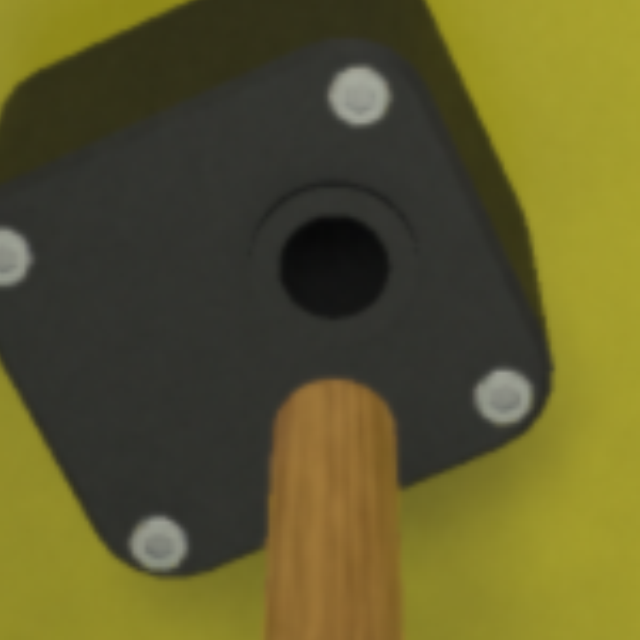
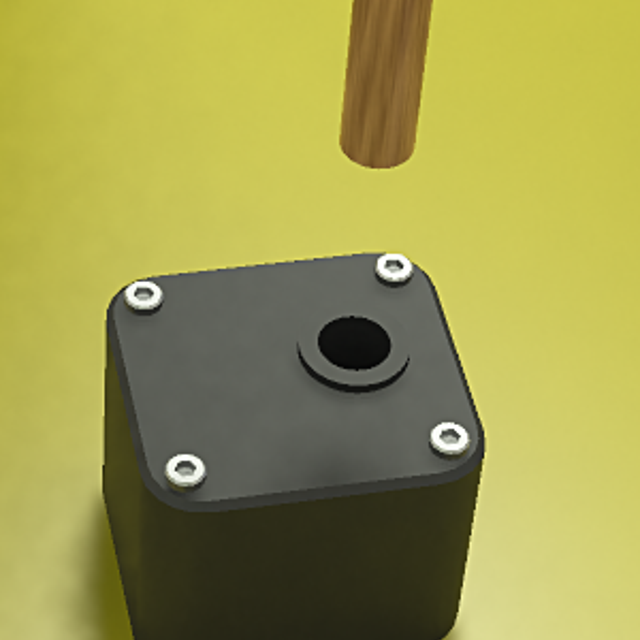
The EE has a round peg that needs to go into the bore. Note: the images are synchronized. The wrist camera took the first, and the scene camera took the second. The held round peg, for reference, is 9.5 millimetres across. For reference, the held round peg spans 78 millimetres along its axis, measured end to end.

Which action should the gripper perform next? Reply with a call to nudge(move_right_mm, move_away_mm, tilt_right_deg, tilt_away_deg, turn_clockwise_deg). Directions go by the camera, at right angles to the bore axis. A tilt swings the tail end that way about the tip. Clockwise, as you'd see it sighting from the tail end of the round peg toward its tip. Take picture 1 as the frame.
nudge(0.0, -0.1, 0, 0, 0)
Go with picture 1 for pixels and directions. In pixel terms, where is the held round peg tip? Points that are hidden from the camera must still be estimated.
x=334, y=436
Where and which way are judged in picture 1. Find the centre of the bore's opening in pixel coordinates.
x=334, y=267
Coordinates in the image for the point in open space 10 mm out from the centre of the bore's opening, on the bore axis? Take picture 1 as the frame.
x=334, y=307
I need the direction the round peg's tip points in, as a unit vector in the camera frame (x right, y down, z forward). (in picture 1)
[-0.01, -0.42, 0.91]
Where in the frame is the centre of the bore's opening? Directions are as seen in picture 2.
x=354, y=343
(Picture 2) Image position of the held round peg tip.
x=377, y=142
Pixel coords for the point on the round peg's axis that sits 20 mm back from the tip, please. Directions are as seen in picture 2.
x=390, y=22
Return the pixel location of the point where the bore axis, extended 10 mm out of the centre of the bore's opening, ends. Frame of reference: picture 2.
x=360, y=291
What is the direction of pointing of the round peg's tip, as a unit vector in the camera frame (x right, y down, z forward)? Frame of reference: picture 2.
[-0.03, 0.72, 0.70]
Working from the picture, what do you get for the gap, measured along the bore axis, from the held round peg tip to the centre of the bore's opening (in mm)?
37.3 mm
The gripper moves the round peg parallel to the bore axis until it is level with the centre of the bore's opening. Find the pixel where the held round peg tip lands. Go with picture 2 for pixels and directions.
x=354, y=344
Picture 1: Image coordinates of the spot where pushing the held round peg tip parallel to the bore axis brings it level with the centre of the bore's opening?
x=334, y=268
